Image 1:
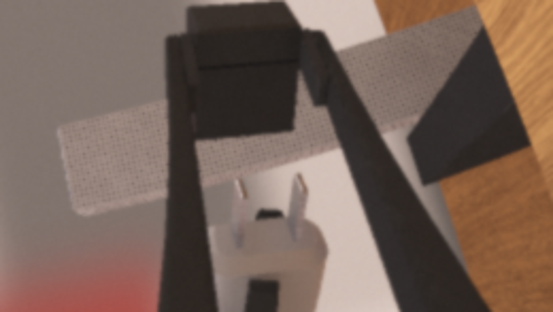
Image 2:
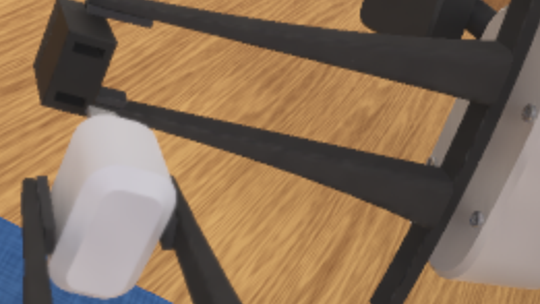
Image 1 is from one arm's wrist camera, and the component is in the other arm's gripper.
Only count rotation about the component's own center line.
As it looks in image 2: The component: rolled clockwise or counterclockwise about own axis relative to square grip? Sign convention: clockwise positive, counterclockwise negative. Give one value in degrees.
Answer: 17
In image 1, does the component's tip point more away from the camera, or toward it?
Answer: Toward
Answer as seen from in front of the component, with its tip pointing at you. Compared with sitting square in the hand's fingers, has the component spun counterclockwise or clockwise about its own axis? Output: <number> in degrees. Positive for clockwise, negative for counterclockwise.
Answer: -17
